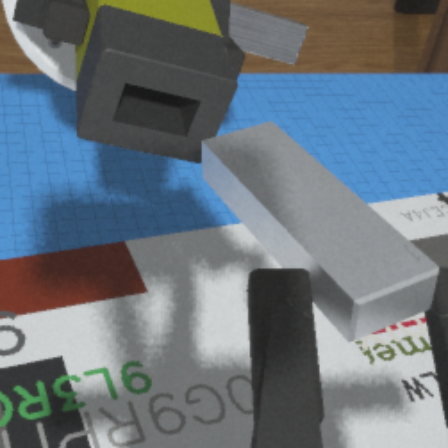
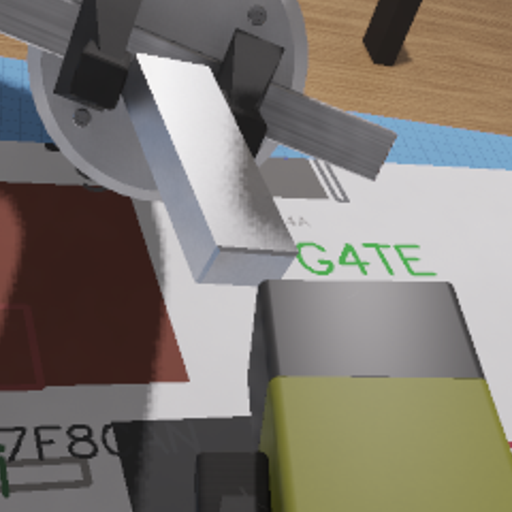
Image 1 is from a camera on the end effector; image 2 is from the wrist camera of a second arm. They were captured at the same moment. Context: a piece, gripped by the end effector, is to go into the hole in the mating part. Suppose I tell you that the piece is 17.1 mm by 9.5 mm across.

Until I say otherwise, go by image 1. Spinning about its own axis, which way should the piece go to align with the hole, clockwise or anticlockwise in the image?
It should go clockwise.
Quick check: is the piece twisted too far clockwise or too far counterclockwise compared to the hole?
counterclockwise
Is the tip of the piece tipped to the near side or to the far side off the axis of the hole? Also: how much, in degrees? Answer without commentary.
Far side, 0.5°
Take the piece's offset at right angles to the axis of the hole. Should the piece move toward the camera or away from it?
toward
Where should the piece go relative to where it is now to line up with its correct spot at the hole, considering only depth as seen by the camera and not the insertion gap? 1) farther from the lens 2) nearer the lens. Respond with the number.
2
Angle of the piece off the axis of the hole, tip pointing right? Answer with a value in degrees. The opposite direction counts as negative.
-19.0
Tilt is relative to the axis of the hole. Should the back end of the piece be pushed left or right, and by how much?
Left, 19.0°
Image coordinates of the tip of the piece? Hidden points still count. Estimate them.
(235, 147)
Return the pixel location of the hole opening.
(156, 110)
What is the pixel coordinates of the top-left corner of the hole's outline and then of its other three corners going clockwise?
(125, 82), (201, 101), (186, 137), (112, 120)
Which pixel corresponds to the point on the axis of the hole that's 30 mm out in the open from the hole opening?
(170, 194)
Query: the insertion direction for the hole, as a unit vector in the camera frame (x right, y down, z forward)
[-0.13, -0.63, 0.76]
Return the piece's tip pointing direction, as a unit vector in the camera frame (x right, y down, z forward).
[-0.44, -0.52, 0.73]
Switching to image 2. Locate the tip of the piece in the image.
(248, 270)
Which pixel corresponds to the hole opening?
(345, 334)
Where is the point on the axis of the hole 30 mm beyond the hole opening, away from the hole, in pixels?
(323, 228)
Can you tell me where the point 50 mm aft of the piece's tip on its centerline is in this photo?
(170, 92)
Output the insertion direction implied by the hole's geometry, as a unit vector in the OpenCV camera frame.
[0.00, 0.71, -0.71]
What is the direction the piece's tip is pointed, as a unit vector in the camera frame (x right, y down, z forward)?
[0.28, 0.79, -0.54]
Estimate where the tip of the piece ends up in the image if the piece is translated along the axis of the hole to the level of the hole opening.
(253, 319)
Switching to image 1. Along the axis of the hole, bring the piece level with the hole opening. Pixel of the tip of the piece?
(226, 115)
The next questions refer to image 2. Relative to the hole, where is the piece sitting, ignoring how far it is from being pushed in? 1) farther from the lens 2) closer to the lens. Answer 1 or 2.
2
